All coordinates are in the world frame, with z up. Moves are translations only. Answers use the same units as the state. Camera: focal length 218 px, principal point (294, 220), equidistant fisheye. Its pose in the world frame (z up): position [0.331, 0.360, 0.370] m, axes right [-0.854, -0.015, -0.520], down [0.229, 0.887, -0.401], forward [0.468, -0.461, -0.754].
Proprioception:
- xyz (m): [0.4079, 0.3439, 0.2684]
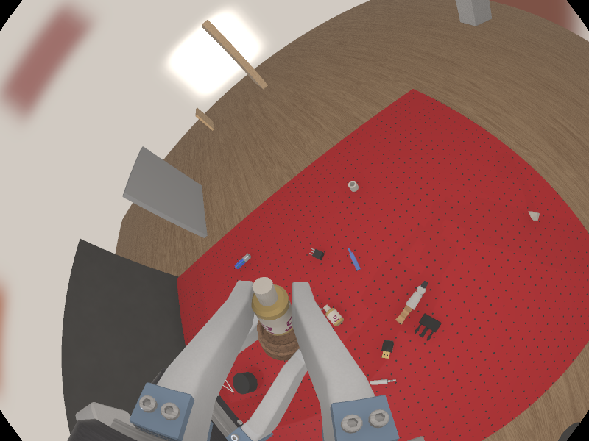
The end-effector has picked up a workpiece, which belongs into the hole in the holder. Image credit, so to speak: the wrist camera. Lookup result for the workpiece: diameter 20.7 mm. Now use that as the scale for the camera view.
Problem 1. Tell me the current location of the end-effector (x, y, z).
[0.4079, 0.3439, 0.2684]
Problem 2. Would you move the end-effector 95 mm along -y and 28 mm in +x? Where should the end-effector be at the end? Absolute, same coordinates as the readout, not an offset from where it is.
[0.4359, 0.2489, 0.2684]
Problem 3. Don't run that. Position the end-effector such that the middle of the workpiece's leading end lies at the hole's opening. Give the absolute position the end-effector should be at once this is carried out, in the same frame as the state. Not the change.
[0.4072, 0.3463, 0.2682]
